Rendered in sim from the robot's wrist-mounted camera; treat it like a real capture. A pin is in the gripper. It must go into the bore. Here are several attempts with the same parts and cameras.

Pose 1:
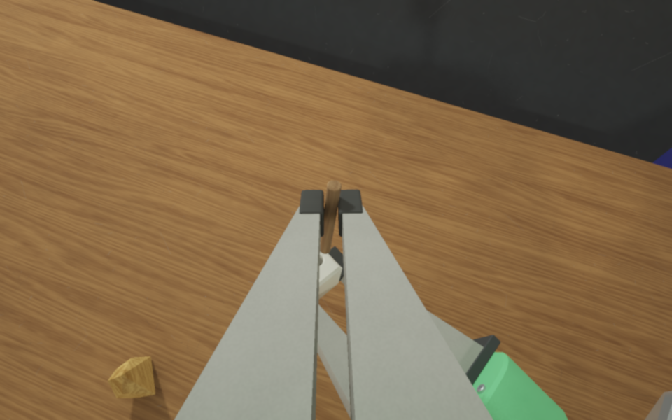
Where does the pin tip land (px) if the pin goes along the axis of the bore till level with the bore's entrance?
[323, 260]
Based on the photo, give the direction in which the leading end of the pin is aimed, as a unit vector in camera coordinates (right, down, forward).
[-0.10, 0.57, 0.82]
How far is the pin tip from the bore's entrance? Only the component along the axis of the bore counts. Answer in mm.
12 mm

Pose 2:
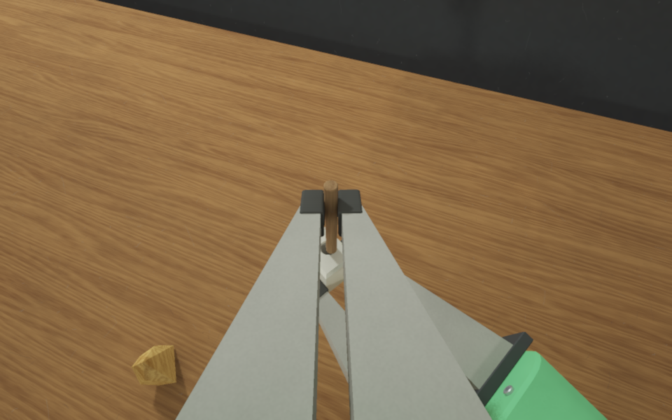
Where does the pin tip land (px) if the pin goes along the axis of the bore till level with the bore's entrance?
[331, 249]
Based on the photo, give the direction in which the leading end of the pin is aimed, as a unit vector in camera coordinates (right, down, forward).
[-0.01, 0.56, 0.83]
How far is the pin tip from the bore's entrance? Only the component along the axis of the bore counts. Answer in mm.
0 mm
